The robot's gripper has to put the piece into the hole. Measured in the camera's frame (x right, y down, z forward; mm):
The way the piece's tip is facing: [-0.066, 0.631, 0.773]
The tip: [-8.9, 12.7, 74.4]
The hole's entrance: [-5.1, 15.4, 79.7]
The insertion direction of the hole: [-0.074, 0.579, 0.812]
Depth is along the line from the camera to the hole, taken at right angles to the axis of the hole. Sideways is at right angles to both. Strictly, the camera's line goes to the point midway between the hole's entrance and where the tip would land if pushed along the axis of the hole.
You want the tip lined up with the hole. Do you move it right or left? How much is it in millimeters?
4 mm right
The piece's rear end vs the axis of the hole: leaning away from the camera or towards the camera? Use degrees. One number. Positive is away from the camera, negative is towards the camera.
4
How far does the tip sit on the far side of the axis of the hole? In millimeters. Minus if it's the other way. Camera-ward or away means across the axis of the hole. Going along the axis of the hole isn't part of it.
-1
